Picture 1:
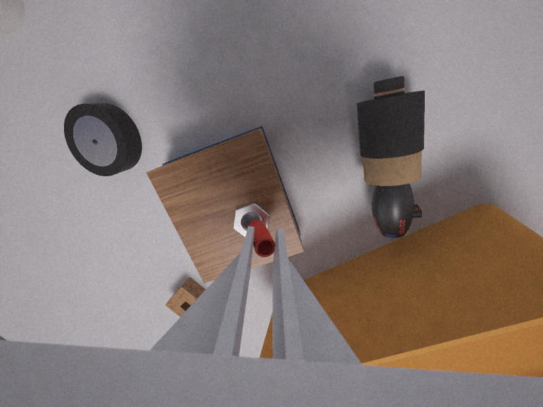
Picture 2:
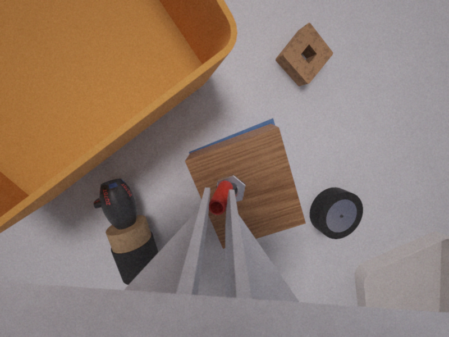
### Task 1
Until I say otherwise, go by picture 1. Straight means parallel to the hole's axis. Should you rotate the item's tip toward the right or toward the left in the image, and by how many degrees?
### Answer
Toward the right, 10°

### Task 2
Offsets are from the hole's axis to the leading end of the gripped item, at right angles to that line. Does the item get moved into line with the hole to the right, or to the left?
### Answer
left

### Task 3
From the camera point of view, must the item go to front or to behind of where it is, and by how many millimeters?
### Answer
To front, 2.4 mm

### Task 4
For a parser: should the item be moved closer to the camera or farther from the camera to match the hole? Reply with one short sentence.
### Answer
It should be moved closer to the camera.

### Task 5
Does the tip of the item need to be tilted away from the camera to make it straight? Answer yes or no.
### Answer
no

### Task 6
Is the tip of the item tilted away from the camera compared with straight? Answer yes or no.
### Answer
yes

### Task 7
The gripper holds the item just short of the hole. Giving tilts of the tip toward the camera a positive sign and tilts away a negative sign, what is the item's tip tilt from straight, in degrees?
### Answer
-5°
